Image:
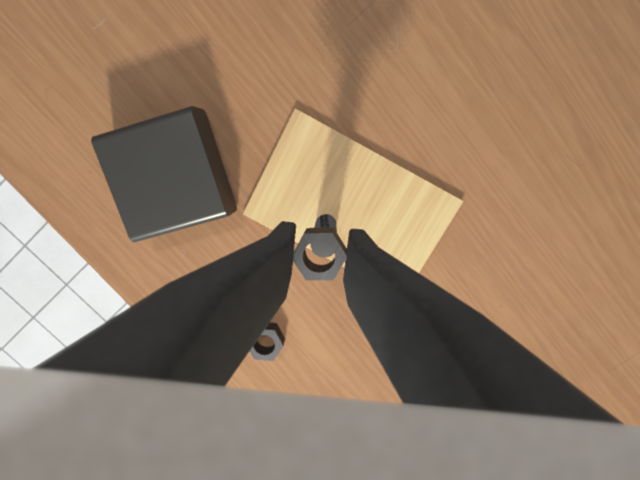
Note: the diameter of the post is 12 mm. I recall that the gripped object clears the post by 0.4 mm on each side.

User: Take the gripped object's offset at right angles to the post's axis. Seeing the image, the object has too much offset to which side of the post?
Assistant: The left
